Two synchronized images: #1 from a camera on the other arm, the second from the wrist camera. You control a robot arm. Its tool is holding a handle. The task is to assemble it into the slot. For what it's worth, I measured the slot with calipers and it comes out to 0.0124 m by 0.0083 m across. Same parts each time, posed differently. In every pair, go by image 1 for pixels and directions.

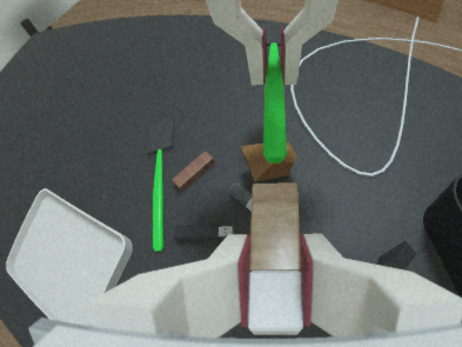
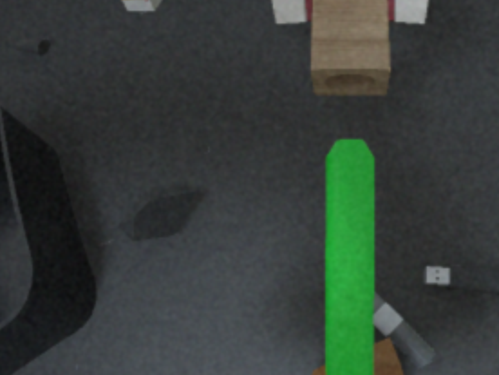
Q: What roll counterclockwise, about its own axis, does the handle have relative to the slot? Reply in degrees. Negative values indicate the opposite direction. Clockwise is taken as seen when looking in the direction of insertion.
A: 0.0

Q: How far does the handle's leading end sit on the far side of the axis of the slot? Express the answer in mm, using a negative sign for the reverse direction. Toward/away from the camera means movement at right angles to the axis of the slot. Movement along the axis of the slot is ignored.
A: -1

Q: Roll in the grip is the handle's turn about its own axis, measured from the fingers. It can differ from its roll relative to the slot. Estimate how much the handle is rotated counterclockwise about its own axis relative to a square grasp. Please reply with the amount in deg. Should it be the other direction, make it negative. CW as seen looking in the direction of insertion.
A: 0.0

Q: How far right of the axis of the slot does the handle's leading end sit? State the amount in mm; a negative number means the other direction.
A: 0

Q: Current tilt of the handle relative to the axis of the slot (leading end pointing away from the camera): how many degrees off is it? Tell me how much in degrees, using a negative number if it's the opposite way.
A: 0.0
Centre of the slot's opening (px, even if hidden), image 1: (275, 192)
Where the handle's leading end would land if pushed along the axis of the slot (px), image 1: (275, 191)
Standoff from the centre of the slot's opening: 17 mm

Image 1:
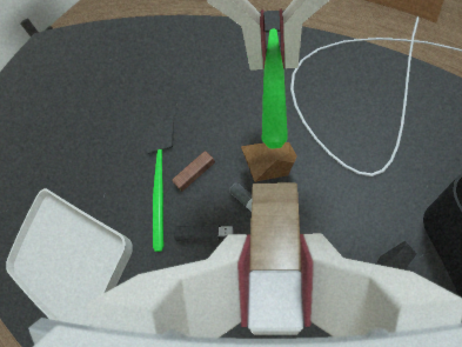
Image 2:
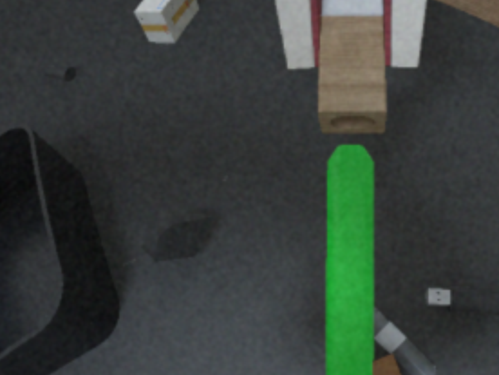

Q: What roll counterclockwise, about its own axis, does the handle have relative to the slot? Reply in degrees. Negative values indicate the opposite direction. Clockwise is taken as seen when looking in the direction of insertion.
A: -1.6

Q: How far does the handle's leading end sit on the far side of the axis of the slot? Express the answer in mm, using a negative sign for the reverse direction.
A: -14

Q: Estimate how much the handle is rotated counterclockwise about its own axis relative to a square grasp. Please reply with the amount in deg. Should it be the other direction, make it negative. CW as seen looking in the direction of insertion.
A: 0.0

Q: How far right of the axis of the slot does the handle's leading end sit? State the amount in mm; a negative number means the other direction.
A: 0

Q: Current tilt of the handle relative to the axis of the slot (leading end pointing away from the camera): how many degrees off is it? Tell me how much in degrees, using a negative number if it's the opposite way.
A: 0.0
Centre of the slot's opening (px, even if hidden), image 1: (275, 192)
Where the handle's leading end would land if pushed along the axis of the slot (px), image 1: (275, 173)
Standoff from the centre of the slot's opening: 15 mm

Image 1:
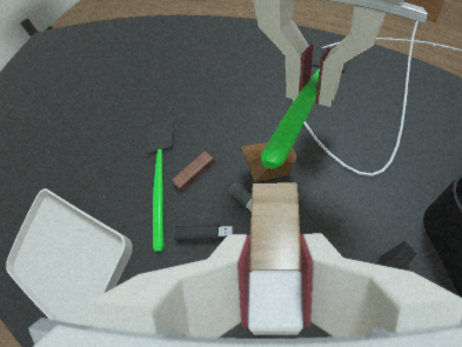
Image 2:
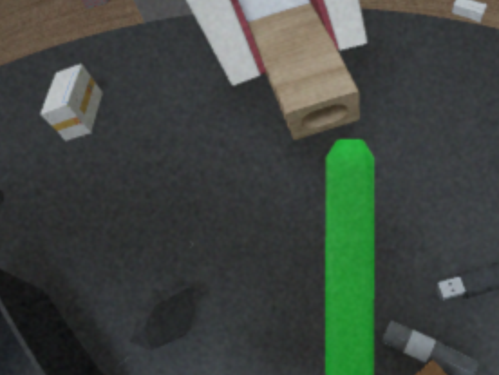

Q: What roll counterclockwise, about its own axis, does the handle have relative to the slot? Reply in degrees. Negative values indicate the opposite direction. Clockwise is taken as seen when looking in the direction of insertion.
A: 0.0

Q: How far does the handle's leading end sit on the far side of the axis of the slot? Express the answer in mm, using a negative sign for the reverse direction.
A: -4

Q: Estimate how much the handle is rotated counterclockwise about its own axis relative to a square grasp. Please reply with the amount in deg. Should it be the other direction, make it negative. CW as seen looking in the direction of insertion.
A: 0.0

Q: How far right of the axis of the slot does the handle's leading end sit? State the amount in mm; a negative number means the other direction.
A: -3

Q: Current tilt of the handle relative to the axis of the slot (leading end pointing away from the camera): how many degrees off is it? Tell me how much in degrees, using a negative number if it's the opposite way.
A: -7.7
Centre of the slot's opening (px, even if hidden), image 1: (275, 192)
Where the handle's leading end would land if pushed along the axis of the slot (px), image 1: (268, 187)
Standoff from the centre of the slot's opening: 12 mm

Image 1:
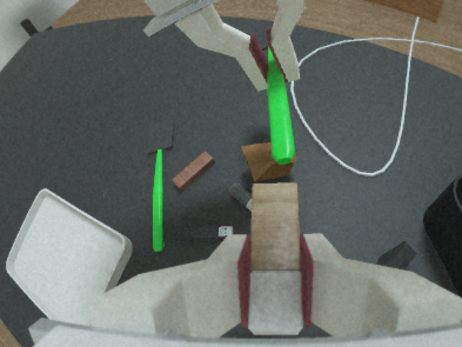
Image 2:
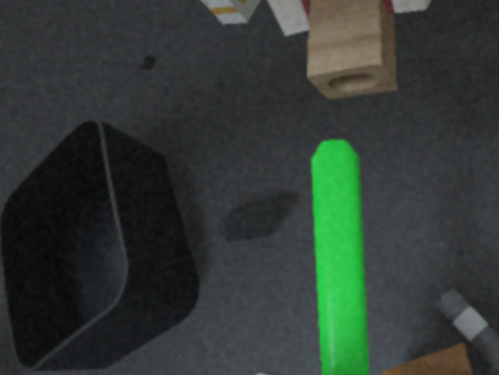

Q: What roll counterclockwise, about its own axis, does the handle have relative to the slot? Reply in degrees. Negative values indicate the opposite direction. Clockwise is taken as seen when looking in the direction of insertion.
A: -20.3

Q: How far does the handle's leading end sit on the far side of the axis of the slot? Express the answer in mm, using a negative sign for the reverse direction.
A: -1

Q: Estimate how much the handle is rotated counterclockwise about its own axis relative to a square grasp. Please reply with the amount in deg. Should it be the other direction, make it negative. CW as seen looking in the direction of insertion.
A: -0.2

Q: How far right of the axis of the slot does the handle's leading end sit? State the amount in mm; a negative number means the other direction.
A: 4

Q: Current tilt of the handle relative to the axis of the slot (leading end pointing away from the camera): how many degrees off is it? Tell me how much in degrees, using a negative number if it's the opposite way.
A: -0.5
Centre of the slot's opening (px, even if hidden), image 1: (275, 192)
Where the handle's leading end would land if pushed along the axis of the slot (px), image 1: (285, 191)
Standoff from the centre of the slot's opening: 17 mm

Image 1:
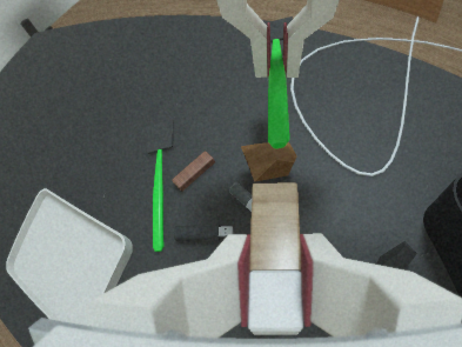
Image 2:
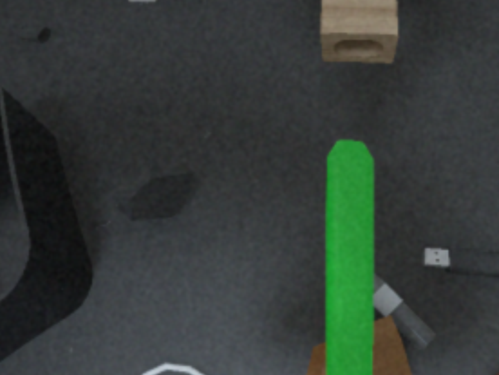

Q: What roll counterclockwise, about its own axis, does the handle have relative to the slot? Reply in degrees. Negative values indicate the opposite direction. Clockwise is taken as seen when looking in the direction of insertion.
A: -16.3

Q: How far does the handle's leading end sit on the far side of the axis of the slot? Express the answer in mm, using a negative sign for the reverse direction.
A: 1

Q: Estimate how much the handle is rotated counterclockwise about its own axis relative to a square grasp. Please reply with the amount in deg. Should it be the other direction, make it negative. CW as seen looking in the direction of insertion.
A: -17.4

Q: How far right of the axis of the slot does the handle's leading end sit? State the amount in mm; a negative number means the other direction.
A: 2

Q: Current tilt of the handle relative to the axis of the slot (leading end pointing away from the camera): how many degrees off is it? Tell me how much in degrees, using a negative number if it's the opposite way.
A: 0.0
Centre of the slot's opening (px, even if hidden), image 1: (275, 192)
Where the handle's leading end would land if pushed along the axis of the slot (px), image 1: (279, 193)
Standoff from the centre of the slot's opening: 28 mm

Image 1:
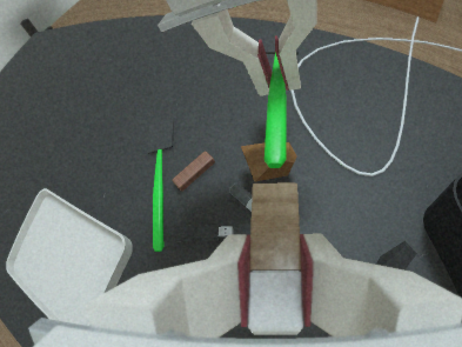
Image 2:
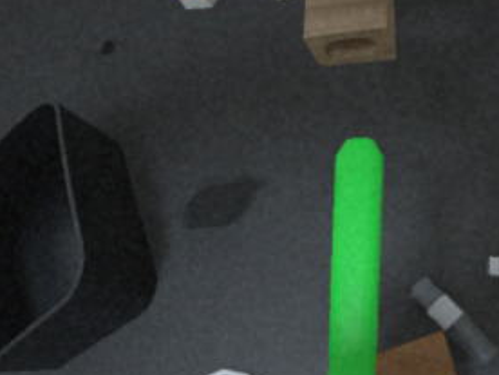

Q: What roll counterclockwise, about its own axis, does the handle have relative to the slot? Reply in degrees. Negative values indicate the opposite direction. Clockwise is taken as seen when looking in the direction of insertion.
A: -0.5

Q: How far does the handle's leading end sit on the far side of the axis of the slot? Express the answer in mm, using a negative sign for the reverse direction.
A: 9

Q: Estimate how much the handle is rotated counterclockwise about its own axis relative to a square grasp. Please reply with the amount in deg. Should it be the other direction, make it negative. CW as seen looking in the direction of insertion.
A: 12.6

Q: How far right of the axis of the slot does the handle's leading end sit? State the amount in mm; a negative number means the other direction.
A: 0

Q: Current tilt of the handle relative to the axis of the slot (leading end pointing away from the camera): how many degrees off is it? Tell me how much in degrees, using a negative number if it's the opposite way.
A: -0.2
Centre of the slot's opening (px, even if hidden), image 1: (275, 192)
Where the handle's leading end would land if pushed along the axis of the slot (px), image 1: (275, 203)
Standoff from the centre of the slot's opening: 22 mm
